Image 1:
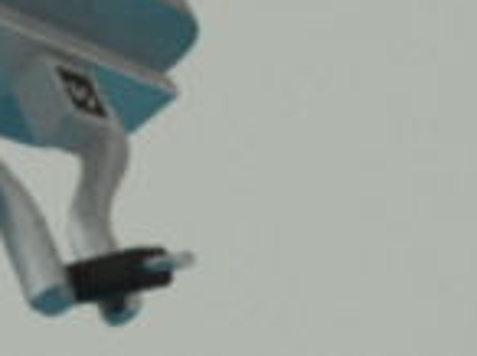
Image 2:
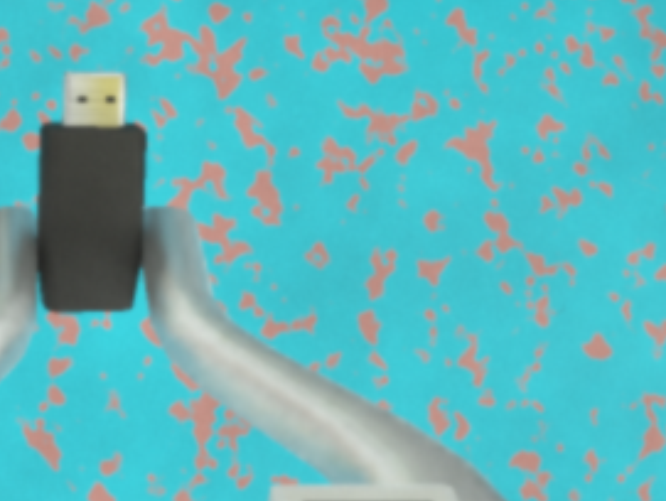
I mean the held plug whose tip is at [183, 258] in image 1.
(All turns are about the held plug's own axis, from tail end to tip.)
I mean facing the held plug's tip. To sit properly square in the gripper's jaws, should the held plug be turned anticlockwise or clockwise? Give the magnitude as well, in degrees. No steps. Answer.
9° clockwise

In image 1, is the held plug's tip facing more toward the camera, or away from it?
Toward
